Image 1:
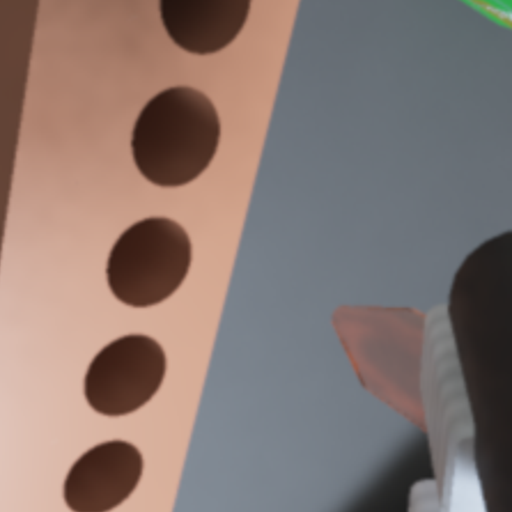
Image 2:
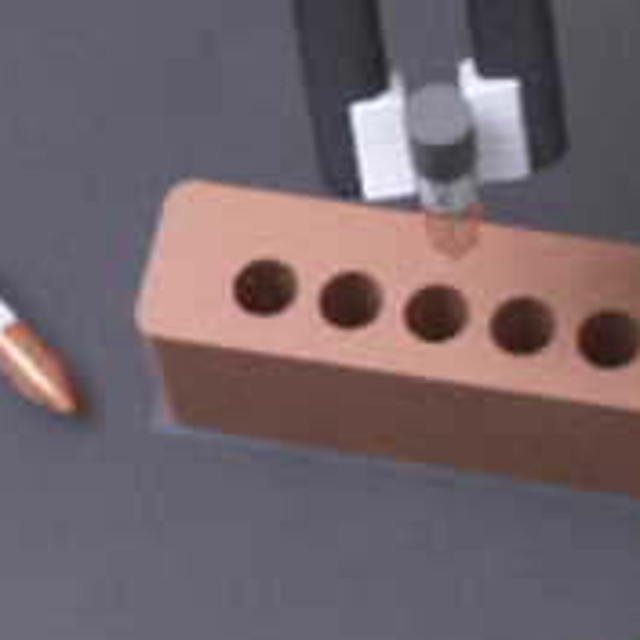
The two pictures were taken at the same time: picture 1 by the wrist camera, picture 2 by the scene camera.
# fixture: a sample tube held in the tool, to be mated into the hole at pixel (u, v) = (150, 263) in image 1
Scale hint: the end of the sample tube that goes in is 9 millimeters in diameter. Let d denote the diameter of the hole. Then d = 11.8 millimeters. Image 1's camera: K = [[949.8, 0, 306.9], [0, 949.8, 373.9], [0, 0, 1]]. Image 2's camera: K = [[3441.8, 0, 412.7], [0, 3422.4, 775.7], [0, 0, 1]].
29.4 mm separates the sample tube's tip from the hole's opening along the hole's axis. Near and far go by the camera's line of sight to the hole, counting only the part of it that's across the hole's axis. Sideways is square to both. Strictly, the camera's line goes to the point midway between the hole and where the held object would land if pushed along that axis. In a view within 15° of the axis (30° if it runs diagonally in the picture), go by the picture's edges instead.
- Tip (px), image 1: (340, 315)
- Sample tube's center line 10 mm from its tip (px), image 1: (407, 360)
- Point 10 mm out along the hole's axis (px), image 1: (194, 296)
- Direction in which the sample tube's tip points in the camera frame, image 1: [-0.61, -0.46, 0.65]
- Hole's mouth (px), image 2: (436, 313)
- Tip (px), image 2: (457, 253)
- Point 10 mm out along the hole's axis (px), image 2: (432, 285)
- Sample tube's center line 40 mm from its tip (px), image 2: (439, 127)
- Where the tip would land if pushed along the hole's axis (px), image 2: (468, 336)
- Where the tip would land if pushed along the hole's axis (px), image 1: (185, 214)
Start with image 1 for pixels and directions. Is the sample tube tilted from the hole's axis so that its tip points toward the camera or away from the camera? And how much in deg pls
0°
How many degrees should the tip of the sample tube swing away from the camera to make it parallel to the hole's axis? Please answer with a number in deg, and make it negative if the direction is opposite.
0
